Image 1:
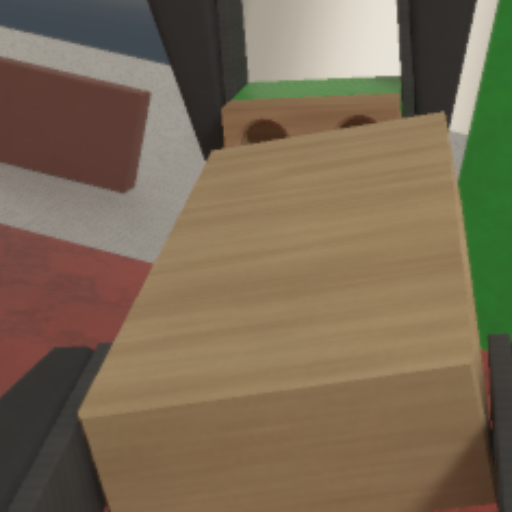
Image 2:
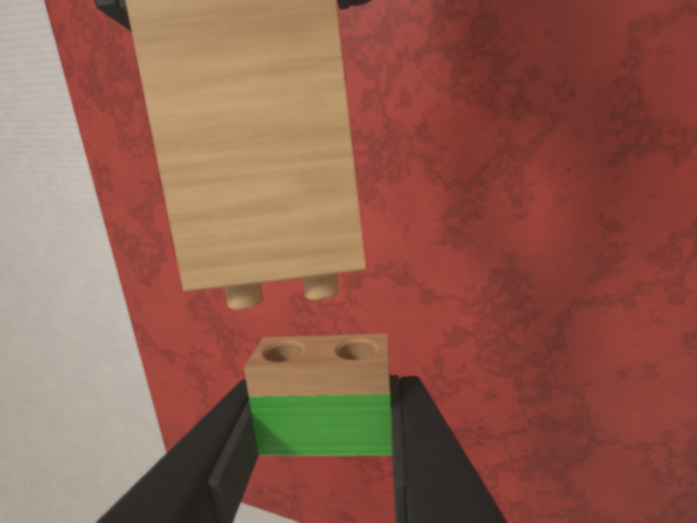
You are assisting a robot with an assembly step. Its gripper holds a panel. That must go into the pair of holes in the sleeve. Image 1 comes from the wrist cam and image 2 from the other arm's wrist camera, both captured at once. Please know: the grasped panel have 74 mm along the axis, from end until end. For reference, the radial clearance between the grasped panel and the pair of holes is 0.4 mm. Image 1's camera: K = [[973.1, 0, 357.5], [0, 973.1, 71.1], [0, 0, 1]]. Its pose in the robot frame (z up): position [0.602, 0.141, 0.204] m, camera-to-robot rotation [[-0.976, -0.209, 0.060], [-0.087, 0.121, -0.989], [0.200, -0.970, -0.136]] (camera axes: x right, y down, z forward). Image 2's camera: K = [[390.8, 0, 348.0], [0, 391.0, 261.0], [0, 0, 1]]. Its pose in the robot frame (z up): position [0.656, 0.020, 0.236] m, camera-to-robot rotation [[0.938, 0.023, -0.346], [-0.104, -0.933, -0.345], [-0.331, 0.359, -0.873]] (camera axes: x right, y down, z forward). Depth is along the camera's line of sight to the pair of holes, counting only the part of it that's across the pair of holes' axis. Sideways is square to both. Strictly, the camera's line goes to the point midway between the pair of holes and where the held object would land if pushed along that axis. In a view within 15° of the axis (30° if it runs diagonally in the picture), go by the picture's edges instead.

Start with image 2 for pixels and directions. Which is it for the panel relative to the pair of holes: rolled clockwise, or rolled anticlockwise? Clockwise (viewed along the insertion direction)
Anticlockwise
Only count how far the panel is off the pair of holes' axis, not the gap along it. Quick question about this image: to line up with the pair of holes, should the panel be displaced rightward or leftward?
It should be displaced rightward.
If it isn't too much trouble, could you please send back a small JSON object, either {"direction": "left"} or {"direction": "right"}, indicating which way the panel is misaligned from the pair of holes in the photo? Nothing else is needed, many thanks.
{"direction": "left"}
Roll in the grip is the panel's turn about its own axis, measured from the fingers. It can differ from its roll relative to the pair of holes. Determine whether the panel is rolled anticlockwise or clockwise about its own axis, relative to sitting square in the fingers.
Anticlockwise
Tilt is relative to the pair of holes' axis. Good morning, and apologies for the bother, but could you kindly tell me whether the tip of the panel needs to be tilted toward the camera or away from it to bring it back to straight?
Away
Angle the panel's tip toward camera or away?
away
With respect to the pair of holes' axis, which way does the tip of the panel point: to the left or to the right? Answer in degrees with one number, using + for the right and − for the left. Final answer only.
1
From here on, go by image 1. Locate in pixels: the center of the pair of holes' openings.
(311, 144)
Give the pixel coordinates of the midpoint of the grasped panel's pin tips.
(339, 161)
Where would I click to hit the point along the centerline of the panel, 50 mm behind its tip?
(312, 323)
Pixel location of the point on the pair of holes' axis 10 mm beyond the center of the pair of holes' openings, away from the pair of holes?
(302, 160)
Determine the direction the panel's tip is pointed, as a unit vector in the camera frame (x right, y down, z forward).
[0.05, -0.29, 0.96]
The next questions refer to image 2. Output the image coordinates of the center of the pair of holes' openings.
(319, 349)
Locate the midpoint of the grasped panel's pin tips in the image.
(284, 300)
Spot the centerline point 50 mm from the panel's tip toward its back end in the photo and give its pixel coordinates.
(249, 66)
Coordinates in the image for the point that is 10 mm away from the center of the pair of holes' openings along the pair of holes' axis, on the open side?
(315, 310)
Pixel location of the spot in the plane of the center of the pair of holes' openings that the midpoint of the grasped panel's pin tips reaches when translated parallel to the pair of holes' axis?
(291, 351)
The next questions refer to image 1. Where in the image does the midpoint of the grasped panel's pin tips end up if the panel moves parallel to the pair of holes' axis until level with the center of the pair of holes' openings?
(348, 141)
